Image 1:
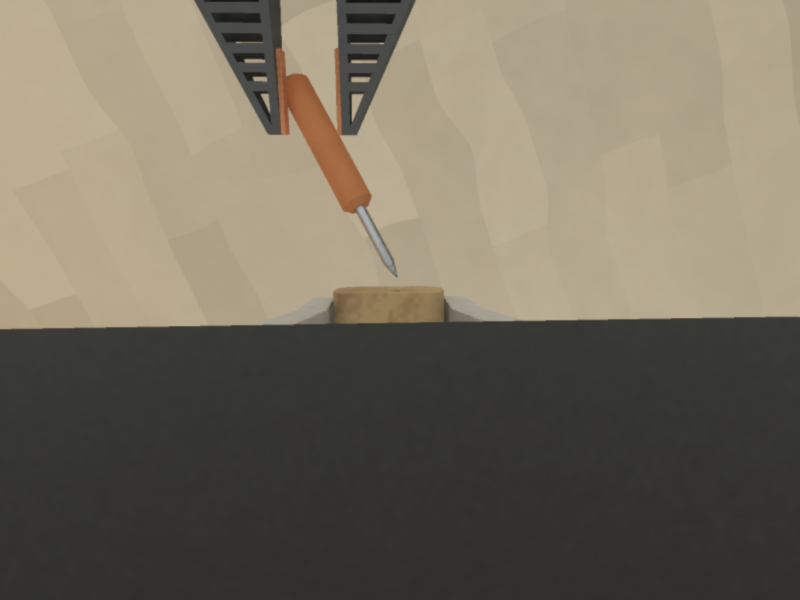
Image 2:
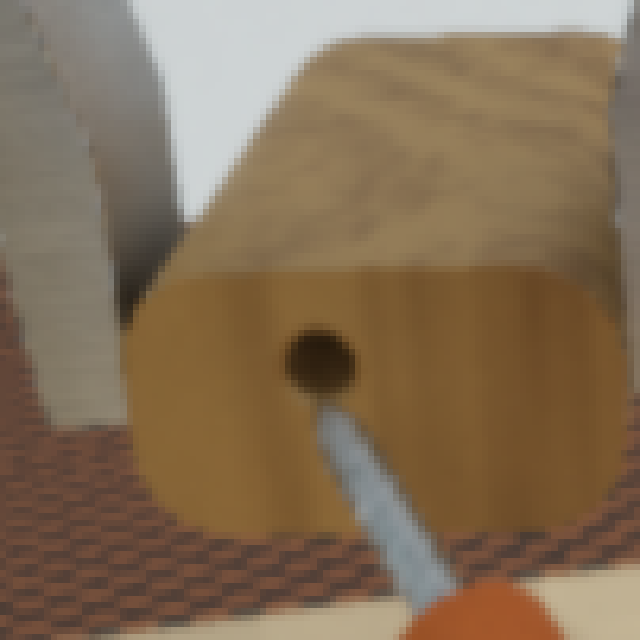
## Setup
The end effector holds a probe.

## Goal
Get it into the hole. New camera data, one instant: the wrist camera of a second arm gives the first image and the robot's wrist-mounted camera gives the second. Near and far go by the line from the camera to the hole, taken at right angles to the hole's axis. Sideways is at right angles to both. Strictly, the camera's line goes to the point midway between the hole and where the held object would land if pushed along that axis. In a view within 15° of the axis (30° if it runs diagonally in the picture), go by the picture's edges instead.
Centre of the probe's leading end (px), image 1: (397, 277)
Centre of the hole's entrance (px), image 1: (399, 290)
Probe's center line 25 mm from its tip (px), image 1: (362, 211)
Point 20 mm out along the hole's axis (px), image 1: (398, 228)
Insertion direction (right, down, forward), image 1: [0.01, 0.99, 0.13]
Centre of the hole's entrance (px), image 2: (319, 367)
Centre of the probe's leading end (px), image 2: (315, 393)
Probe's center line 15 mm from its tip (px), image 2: (391, 521)
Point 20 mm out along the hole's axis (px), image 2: (263, 496)
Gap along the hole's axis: 4.3 mm
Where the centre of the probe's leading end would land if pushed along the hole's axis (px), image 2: (326, 368)
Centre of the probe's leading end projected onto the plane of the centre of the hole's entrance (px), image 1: (397, 290)
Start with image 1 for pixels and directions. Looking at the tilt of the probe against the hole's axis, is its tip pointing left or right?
Right
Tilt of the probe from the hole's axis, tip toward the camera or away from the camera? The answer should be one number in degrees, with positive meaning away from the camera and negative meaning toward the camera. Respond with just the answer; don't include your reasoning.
-15
